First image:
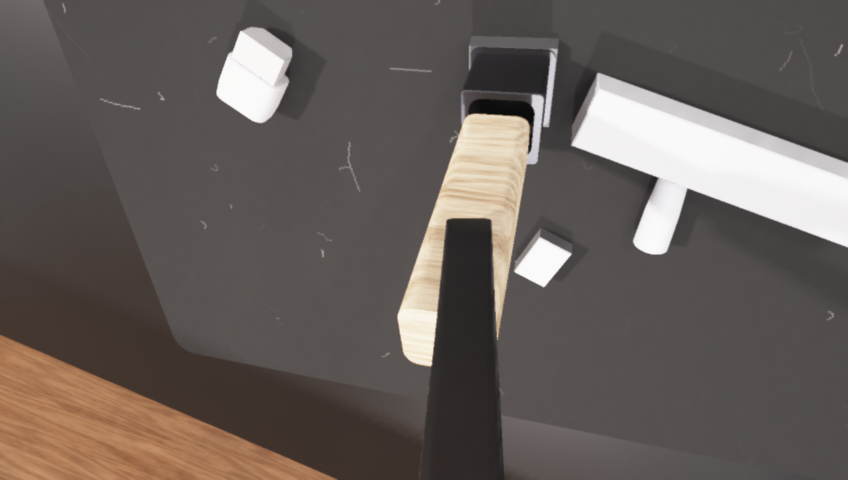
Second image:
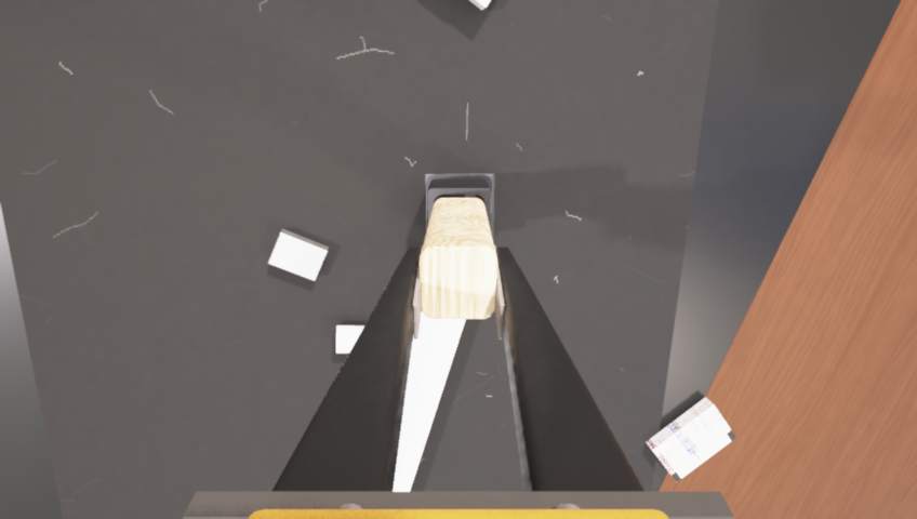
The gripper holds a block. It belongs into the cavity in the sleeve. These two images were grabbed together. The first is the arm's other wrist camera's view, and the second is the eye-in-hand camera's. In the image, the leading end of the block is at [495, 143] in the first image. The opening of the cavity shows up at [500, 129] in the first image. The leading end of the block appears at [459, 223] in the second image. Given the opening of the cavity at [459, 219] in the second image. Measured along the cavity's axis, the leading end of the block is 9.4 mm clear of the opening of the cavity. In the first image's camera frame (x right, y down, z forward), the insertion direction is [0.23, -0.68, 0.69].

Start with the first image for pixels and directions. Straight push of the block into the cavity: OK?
Yes. It's lined up and straight, so guide it straight in.
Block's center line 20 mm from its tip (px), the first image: [487, 175]
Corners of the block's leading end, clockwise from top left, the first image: [465, 113], [529, 117], [524, 170], [465, 165]
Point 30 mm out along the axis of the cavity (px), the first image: [488, 176]
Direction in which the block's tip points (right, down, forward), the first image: [0.23, -0.69, 0.69]
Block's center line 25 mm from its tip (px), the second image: [458, 235]
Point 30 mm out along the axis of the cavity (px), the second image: [459, 234]
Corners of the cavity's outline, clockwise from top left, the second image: [433, 194], [485, 194], [484, 244], [433, 244]
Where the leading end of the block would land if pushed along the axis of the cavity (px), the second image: [458, 218]
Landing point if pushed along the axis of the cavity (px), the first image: [499, 129]
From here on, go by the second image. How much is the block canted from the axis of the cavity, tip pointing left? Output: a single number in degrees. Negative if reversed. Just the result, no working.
0
